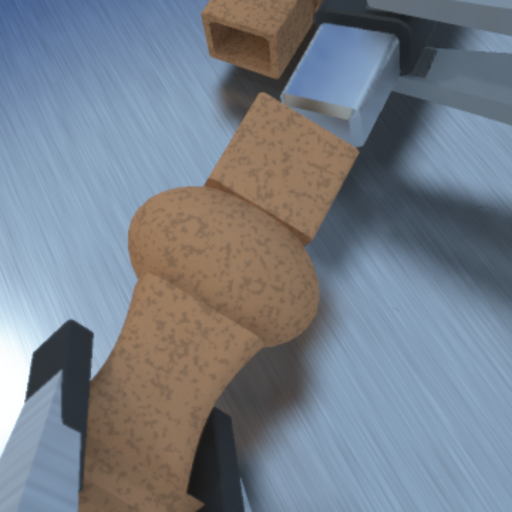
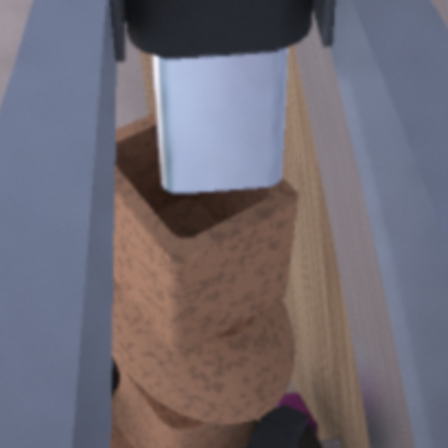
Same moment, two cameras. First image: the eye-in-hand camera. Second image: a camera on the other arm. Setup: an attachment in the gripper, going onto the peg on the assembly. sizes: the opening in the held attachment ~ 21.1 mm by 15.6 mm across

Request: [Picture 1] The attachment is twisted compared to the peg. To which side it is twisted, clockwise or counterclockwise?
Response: Clockwise

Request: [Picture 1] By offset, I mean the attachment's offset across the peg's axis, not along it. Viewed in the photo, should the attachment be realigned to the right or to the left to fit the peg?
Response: Right

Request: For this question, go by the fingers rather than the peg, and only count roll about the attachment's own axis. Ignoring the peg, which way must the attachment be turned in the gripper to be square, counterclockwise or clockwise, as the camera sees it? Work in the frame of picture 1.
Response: It must be turned clockwise in the gripper.

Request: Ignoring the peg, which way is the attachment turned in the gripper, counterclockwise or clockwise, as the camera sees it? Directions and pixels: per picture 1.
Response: It's turned counterclockwise in the gripper.

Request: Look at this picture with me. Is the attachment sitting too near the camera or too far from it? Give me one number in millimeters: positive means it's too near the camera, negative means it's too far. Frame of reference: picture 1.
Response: +3.2 mm

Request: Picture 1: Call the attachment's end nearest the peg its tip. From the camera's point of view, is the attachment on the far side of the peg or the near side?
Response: The near side
